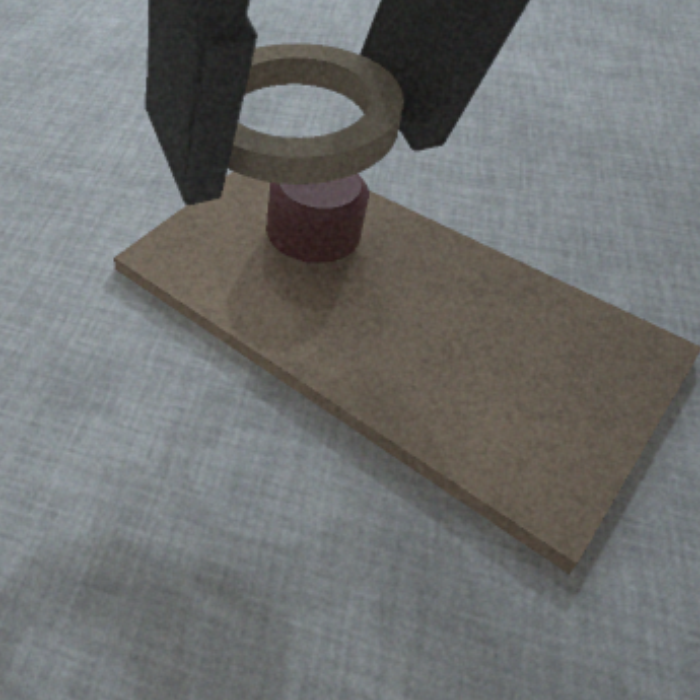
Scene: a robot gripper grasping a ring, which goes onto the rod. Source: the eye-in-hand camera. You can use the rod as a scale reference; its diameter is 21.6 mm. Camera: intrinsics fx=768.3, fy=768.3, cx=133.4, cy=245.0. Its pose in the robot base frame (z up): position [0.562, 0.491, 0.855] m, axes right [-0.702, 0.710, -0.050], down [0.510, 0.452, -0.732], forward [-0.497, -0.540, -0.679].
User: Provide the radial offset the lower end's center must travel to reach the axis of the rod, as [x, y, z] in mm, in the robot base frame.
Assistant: [-18.2, -3.3, 0.0]
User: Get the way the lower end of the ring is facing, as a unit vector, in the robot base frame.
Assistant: [-0.03, 0.02, -1.00]
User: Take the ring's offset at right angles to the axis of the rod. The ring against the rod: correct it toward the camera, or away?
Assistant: away
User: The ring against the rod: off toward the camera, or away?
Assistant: toward the camera
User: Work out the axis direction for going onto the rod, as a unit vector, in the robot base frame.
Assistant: [0.00, 0.00, -1.00]
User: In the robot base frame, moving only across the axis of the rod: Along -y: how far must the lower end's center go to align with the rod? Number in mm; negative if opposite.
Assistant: 3.3
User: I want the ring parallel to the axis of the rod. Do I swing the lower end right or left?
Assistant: left
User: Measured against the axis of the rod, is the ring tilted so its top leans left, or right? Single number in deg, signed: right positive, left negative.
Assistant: -2.0
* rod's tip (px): [320, 182]
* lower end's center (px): [293, 122]
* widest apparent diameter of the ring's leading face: 204 px
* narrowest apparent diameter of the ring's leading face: 115 px
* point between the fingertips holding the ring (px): [293, 125]
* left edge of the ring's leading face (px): [195, 116]
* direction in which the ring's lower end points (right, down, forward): [0.09, 0.73, 0.68]
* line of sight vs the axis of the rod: 52.3°
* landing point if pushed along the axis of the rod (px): [282, 230]
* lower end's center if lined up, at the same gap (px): [335, 76]
